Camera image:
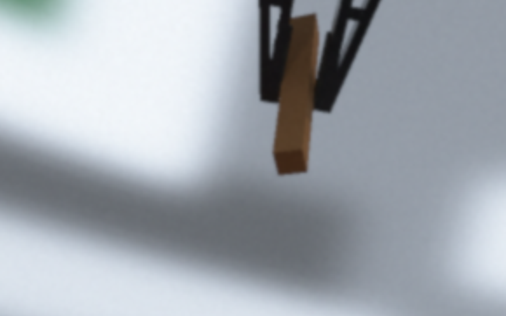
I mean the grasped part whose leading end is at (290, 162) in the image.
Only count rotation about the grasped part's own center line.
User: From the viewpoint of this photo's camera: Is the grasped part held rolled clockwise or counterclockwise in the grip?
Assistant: Counterclockwise
